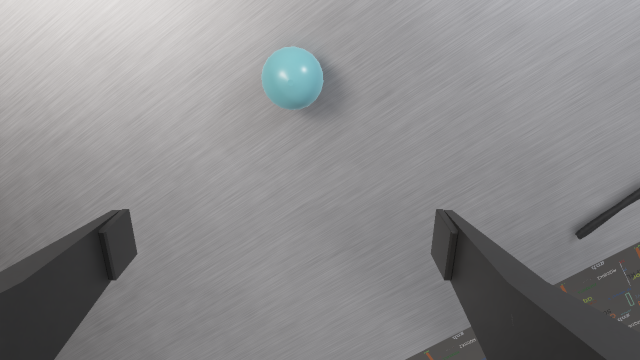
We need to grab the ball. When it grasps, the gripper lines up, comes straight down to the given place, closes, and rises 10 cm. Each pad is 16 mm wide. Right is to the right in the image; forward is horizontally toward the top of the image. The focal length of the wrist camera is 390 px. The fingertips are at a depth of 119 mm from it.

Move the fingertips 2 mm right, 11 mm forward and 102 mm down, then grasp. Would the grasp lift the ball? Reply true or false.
false

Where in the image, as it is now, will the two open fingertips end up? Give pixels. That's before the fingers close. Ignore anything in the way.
(218, 122) and (386, 122)

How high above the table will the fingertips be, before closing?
22 mm
